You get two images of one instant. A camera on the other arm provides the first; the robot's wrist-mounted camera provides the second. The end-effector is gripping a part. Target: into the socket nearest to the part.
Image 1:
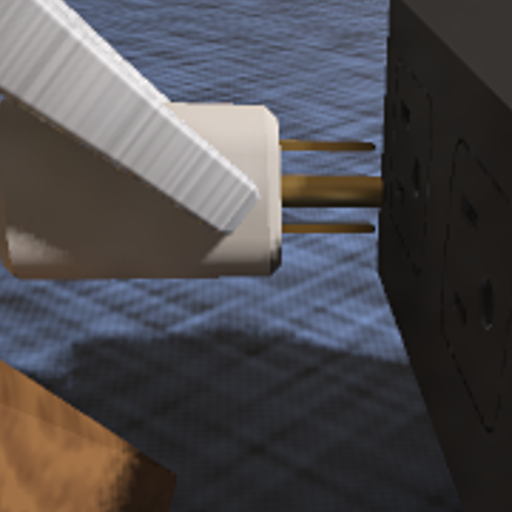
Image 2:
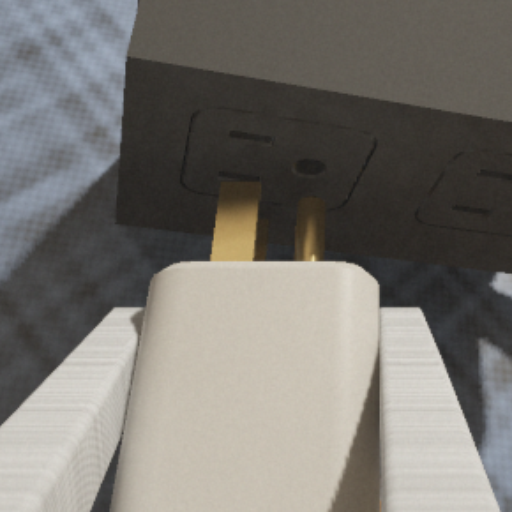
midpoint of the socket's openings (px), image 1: [408, 164]
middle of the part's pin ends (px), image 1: [377, 189]
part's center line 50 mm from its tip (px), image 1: [31, 186]
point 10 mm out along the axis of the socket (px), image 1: [344, 163]
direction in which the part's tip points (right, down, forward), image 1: [0.97, -0.04, 0.24]
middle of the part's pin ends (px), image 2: [276, 201]
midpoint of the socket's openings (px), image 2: [275, 163]
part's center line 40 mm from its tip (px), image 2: [256, 458]
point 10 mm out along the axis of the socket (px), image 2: [270, 216]
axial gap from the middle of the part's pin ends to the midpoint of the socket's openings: 0.50 cm
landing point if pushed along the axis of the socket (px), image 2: [279, 175]
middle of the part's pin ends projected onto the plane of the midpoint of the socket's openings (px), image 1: [408, 189]
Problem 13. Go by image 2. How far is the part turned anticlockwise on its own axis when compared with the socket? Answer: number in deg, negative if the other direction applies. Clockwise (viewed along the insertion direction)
15.9
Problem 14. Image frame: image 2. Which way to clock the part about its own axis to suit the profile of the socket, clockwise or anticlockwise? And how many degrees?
clockwise, 15.9°
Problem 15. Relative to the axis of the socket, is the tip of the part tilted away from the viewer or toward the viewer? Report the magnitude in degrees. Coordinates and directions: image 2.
0.0°
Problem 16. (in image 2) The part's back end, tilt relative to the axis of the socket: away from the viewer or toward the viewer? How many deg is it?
0.0°
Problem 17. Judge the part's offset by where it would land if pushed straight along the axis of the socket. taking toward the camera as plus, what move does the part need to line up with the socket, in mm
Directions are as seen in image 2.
+3.8 mm
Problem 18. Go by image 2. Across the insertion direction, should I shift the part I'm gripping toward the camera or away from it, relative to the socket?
I should shift it toward the camera.
